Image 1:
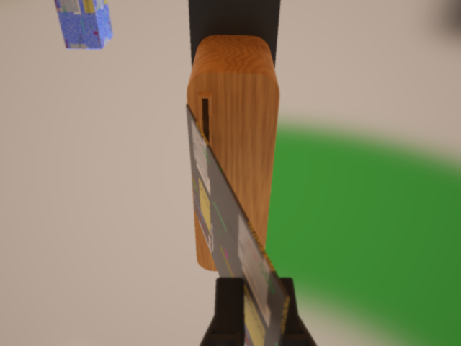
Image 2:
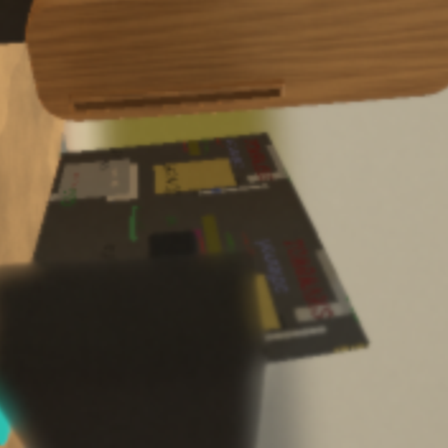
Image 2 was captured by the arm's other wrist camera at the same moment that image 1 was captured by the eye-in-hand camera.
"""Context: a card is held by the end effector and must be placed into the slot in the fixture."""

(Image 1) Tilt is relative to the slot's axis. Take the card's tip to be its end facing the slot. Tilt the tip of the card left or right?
Right

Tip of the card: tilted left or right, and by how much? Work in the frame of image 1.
Left by 19°

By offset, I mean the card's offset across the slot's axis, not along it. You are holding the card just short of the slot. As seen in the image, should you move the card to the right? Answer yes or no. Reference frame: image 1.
Yes

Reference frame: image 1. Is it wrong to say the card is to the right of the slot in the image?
Yes

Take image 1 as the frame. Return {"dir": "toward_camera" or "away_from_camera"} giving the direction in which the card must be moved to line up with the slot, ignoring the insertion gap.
{"dir": "away_from_camera"}
